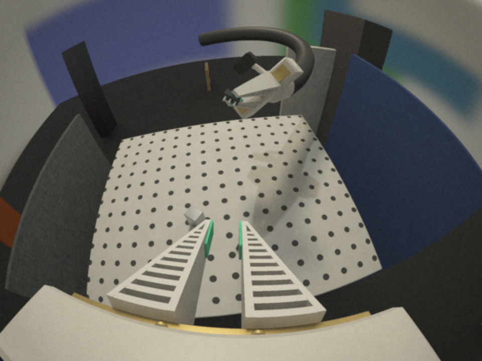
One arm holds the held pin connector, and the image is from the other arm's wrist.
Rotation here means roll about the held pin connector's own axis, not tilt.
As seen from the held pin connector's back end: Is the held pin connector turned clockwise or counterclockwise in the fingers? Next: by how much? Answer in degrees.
clockwise, 11°

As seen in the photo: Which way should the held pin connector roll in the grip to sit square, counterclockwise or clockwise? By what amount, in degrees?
clockwise, 11°
